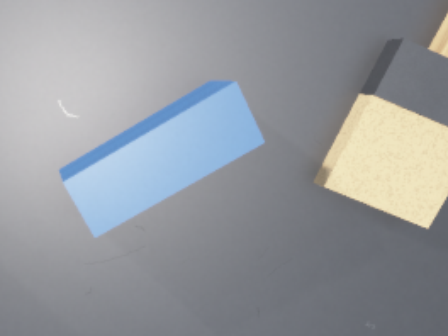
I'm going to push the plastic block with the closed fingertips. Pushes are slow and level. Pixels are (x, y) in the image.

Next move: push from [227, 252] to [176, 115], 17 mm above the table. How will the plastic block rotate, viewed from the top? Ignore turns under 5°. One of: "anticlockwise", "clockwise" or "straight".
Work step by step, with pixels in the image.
In the image, it goes mostly up.
The center of mass is at [154, 157].
The push's line passes right of the center of mass.
Pushing up, right of the center of mass, turns it counterclockwise.
Answer: anticlockwise
